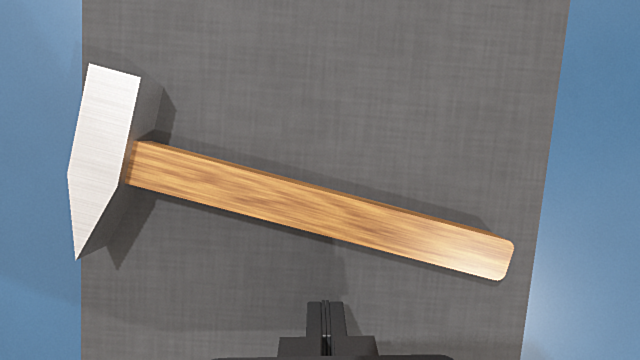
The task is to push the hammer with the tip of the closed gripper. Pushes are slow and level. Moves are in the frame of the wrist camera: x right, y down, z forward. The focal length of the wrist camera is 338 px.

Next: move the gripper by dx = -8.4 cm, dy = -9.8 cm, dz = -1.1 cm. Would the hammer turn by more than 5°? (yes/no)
yes

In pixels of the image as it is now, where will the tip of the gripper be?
(157, 126)

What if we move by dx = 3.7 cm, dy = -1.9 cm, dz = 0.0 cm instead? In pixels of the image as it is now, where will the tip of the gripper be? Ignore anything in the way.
(395, 278)

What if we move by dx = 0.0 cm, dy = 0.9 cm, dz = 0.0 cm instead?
(325, 330)
